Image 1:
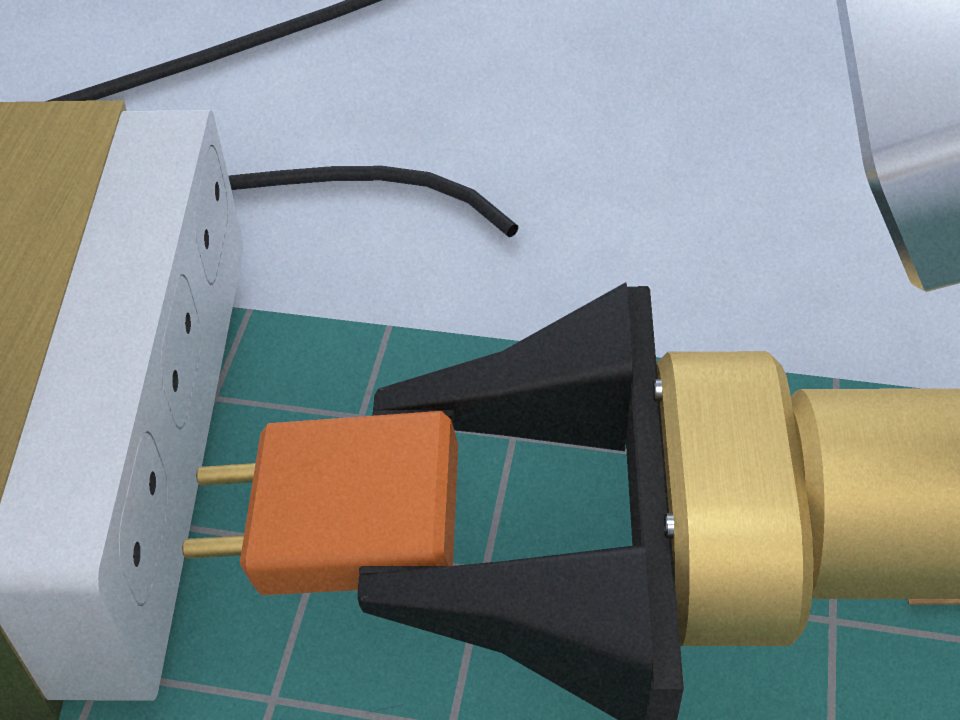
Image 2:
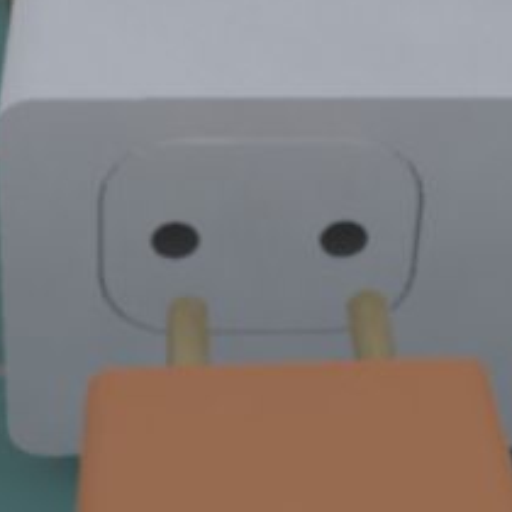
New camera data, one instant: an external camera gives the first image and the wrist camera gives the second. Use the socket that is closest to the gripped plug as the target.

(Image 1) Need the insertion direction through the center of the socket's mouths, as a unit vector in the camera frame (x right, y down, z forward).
[-1.00, 0.01, 0.04]
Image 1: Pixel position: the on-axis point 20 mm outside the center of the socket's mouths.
(233, 517)
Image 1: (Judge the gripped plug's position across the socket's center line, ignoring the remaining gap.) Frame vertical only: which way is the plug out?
Toward the top
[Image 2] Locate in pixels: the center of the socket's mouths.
(259, 239)
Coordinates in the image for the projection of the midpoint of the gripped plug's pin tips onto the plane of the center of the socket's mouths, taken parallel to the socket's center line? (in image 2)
(270, 235)
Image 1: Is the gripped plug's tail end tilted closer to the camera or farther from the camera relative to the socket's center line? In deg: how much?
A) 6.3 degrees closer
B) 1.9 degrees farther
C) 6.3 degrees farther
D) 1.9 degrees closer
A
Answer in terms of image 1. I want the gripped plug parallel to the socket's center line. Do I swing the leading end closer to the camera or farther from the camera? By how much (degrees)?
Closer, 6.3 degrees
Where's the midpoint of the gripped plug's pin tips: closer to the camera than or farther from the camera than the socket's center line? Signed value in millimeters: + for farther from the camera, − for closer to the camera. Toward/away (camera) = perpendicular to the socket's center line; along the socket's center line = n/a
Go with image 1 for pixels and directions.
0.2
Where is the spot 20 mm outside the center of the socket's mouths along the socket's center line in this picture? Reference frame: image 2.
(271, 381)
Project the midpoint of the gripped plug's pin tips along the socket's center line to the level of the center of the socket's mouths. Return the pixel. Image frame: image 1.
(145, 512)
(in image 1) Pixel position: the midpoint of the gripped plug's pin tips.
(191, 511)
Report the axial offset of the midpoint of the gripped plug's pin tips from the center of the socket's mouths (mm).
10.5 mm
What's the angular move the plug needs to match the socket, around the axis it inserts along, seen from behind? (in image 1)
2.1 degrees clockwise
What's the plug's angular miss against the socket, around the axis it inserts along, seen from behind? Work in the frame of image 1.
2.1 degrees counterclockwise
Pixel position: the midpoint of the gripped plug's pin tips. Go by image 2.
(277, 306)
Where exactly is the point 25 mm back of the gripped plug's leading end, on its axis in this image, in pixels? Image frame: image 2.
(294, 486)
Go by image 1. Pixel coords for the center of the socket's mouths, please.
(144, 517)
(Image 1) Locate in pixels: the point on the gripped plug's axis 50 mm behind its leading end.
(410, 498)
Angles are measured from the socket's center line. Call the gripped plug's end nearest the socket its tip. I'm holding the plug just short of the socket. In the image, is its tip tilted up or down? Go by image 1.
Down
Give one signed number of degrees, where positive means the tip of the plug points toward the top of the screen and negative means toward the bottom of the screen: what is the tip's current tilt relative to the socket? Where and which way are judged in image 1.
-3.3
